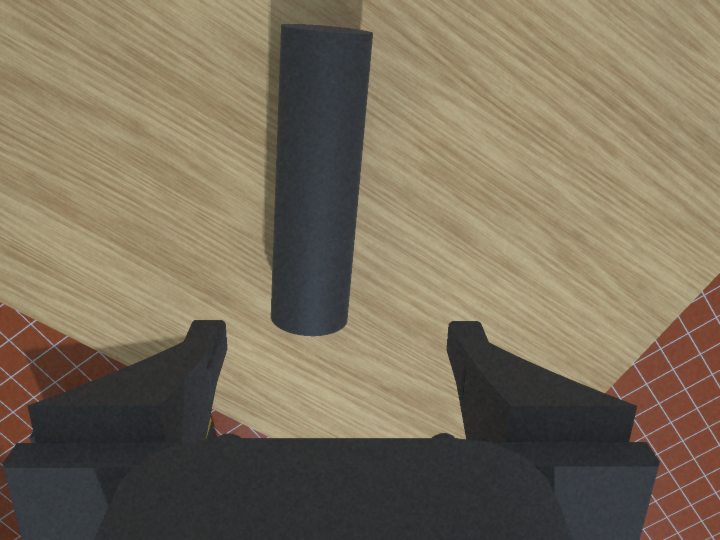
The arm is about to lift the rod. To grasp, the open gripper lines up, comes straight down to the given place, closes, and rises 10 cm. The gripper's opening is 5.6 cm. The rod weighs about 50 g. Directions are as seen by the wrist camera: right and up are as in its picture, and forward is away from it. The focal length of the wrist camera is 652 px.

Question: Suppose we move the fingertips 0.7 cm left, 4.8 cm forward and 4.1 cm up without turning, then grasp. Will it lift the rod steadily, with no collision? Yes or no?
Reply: Yes

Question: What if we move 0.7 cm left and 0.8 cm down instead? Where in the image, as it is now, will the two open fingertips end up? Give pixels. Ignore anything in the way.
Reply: (198, 366) and (418, 367)

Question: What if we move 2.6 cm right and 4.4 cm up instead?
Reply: (328, 160) and (547, 163)
